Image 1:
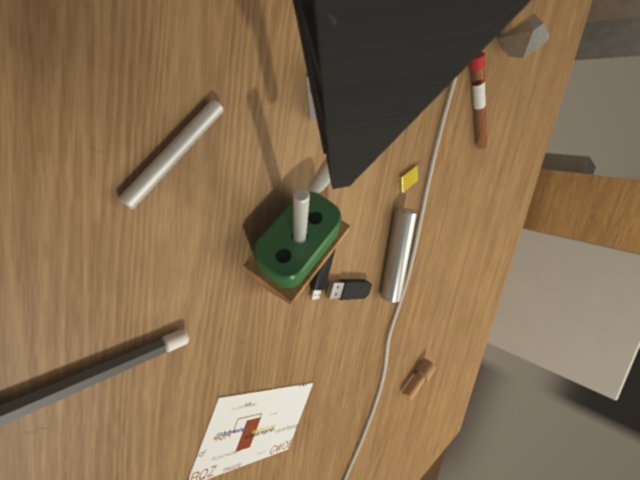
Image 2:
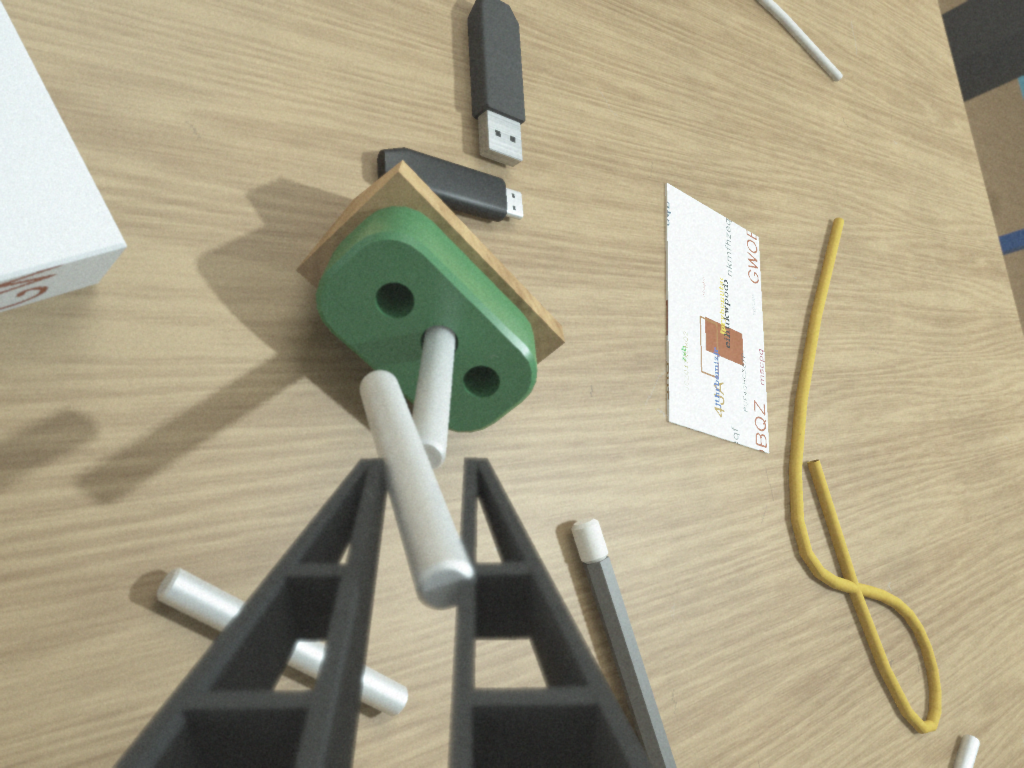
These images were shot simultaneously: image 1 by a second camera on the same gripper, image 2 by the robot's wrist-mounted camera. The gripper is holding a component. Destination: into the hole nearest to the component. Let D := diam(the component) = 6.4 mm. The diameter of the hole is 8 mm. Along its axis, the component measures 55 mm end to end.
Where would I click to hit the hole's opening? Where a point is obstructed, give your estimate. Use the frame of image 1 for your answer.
(314, 217)
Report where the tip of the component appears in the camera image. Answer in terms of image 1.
(317, 185)
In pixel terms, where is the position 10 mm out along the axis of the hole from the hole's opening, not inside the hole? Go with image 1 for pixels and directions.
(316, 208)
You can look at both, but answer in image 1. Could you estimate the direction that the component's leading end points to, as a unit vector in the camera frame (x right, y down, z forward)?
[-0.22, 0.14, 0.96]
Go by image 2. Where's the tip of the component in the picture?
(378, 386)
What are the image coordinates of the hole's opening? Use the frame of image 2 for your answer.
(394, 300)
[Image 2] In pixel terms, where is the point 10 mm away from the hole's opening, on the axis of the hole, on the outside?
(389, 321)
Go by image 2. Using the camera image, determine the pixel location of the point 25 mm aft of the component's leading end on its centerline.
(402, 456)
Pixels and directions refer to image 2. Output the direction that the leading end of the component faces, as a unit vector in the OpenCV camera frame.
[-0.28, -0.40, 0.88]
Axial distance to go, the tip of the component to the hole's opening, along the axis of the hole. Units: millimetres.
32.9 mm
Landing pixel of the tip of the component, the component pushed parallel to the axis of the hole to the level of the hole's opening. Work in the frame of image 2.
(398, 305)
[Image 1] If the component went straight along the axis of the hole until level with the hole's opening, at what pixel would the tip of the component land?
(312, 219)
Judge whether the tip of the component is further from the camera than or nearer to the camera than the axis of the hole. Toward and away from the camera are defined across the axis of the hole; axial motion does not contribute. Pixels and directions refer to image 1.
nearer
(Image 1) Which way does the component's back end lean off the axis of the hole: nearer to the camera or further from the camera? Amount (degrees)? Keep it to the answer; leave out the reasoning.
12° nearer
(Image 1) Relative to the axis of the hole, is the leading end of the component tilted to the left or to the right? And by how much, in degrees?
10° left
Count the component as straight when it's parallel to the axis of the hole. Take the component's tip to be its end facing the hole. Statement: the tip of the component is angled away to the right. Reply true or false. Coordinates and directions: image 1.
false
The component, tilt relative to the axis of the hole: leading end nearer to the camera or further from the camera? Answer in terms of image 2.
further
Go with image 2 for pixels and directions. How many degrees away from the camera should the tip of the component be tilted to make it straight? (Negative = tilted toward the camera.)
-10°
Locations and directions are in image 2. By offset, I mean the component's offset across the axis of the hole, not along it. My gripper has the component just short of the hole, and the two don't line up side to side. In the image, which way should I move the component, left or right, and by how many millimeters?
Left, 0.9 mm
